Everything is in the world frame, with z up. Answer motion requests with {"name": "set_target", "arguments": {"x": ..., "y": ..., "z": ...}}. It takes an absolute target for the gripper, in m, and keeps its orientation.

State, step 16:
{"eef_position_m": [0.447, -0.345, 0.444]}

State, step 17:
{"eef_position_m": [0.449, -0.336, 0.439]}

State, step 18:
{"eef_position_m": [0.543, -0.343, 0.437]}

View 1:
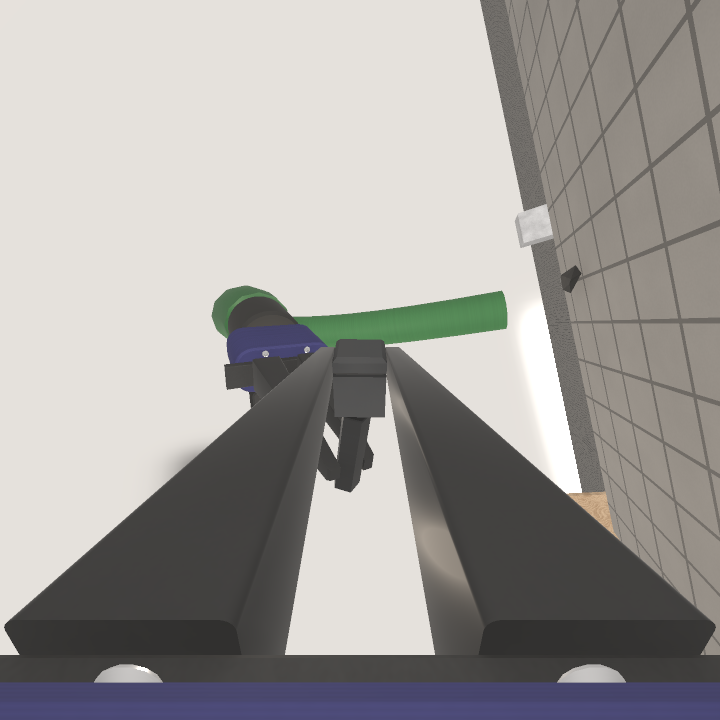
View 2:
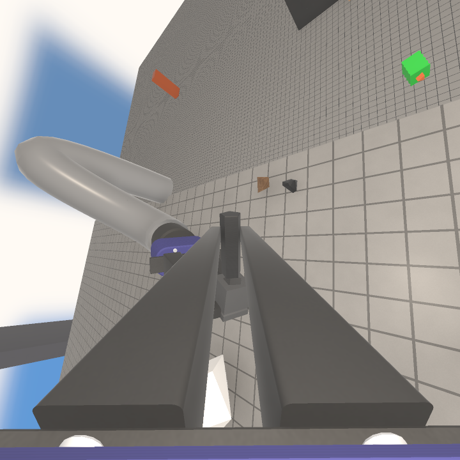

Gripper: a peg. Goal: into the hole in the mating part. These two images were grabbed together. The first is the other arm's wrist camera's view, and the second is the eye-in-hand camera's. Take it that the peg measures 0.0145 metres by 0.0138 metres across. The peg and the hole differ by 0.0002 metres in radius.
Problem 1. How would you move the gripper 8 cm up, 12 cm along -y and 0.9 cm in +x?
{"name": "set_target", "arguments": {"x": 0.552, "y": -0.463, "z": 0.517}}
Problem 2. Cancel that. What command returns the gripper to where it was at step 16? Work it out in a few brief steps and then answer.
Now at [0.543, -0.343, 0.437]
Move by [-0.096, -0.002, 0.007]
x: 0.543 - 0.096 = 0.447
y: -0.343 - 0.002 = -0.345
z: 0.437 + 0.007 = 0.444
=> {"name": "set_target", "arguments": {"x": 0.447, "y": -0.345, "z": 0.444}}
